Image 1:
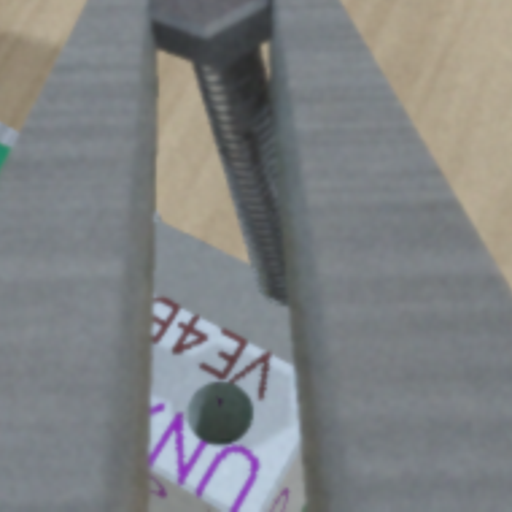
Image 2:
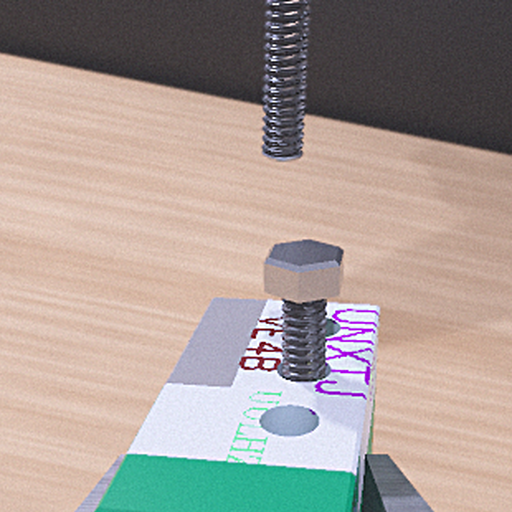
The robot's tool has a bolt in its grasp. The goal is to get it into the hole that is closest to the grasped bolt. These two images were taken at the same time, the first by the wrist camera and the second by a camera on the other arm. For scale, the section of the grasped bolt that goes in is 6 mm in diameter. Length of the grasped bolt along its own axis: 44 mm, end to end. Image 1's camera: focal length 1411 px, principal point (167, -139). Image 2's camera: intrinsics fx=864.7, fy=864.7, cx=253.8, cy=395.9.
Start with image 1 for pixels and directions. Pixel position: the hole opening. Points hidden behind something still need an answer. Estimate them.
(220, 413)
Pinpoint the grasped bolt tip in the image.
(286, 280)
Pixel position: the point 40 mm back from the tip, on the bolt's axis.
(215, 14)
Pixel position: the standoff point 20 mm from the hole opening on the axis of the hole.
(204, 315)
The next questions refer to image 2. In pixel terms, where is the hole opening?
(315, 327)
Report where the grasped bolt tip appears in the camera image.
(282, 155)
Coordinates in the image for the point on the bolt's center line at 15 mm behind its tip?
(286, 42)
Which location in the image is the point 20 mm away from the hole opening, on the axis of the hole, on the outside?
(317, 192)
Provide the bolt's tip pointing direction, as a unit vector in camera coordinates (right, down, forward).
[-0.02, 0.82, 0.57]
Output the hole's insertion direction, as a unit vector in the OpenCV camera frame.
[0.03, 0.86, 0.50]
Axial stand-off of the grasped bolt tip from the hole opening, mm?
23 mm
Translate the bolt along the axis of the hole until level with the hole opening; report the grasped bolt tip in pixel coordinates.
(283, 307)
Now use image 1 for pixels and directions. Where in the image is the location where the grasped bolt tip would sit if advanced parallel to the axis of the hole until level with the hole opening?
(296, 396)
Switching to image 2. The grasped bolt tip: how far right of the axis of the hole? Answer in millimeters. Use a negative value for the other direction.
-5
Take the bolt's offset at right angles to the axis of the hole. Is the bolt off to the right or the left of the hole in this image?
The left
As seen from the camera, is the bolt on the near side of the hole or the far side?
far
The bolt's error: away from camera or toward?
Away from the camera.
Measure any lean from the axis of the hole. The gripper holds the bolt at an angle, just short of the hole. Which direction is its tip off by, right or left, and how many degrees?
Left, 3 degrees
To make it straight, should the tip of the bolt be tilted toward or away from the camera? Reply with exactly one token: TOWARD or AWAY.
TOWARD
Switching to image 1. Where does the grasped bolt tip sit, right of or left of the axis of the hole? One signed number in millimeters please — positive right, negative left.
8
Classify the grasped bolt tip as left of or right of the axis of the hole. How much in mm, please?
right, 8 mm
